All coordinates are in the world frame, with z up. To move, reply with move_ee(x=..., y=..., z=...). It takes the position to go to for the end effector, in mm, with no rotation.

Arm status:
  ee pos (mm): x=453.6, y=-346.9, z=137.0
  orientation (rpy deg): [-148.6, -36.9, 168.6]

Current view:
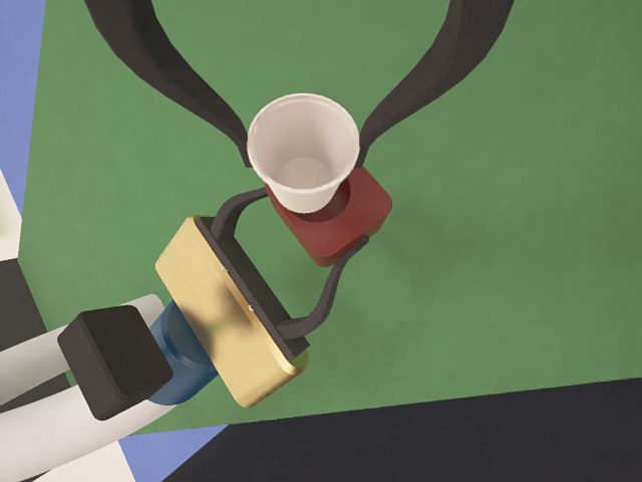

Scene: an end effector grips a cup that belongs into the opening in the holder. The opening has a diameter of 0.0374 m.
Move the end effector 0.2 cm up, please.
move_ee(x=453.6, y=-346.9, z=139.0)
